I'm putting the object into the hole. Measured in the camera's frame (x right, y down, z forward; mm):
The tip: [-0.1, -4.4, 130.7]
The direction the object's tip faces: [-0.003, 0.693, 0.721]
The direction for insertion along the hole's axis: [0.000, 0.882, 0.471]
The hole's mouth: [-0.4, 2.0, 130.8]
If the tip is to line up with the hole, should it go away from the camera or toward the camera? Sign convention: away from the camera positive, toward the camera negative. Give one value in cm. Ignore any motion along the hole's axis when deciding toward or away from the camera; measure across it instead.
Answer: -0.29

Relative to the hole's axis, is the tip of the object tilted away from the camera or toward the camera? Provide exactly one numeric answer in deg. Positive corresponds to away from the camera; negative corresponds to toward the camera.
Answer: 18.0

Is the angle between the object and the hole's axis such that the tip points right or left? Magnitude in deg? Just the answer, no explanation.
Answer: left, 0.1°
